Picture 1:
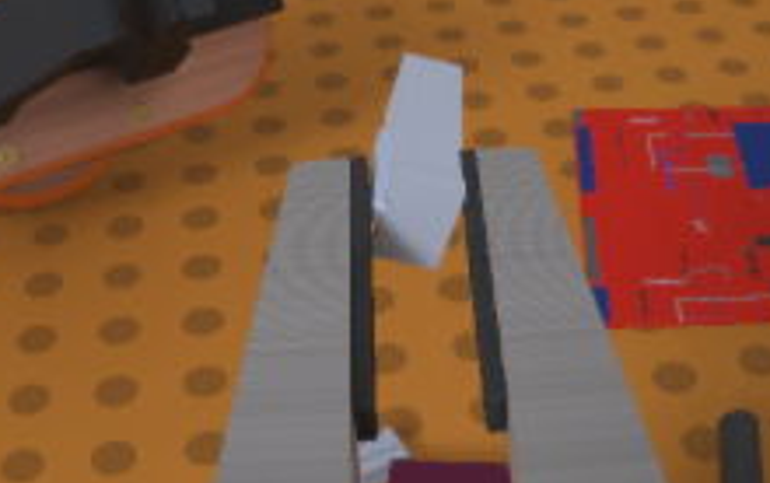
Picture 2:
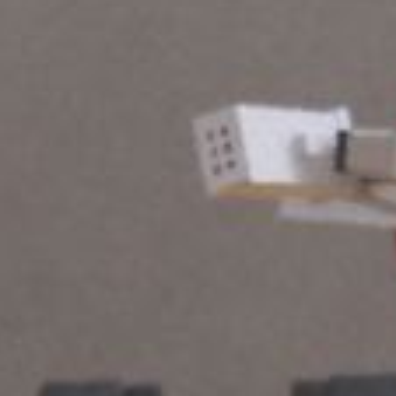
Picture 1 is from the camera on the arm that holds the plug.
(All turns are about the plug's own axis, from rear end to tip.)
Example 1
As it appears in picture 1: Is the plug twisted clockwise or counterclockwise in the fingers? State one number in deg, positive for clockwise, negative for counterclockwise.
18
